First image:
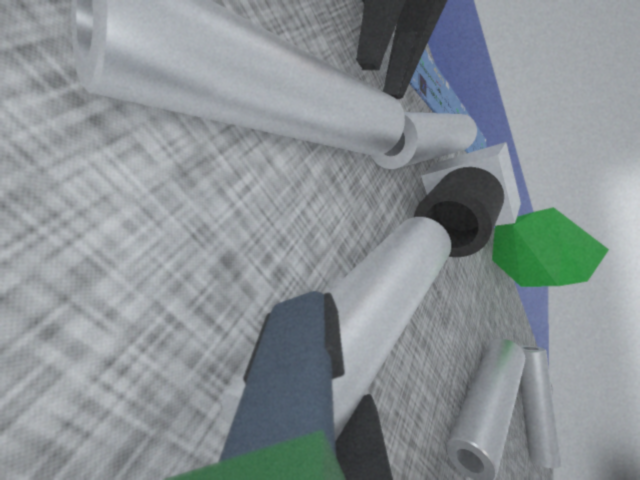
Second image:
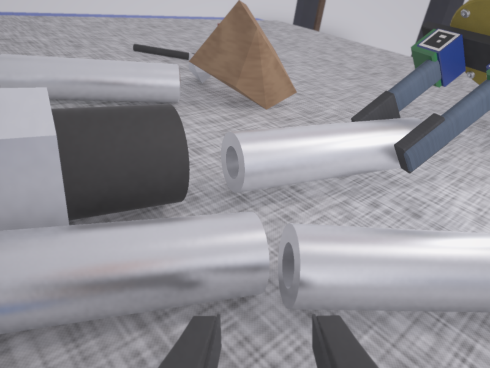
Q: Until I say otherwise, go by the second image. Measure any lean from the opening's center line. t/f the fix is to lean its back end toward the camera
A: false
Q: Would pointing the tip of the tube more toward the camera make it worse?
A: No
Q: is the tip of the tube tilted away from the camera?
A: yes
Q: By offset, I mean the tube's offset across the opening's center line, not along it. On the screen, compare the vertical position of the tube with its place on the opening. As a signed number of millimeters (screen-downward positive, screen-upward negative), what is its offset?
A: +7 mm
